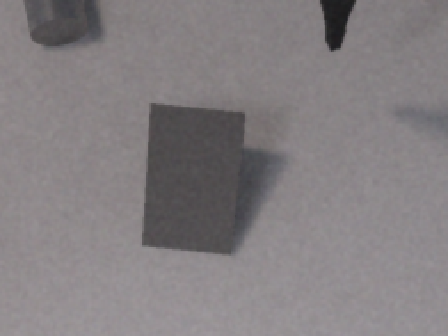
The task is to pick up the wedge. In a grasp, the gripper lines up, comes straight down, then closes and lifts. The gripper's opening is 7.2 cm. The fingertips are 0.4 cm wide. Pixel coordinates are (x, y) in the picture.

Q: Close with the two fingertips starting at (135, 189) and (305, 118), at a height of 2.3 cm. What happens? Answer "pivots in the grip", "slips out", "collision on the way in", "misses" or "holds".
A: slips out
